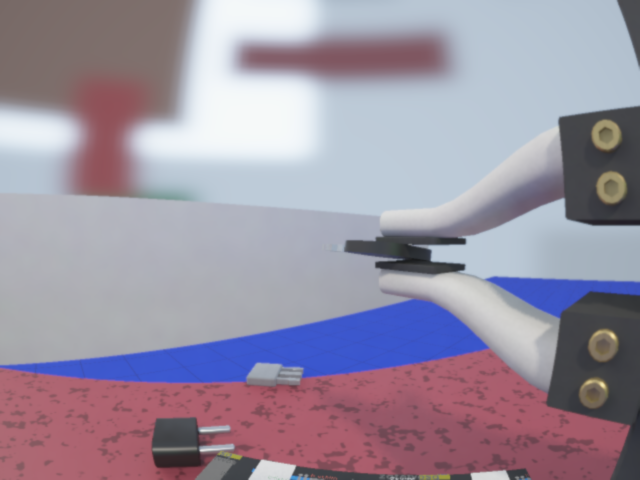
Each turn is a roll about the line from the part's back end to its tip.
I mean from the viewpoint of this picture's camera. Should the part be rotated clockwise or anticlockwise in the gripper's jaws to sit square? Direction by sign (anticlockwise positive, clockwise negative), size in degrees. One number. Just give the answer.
7.7
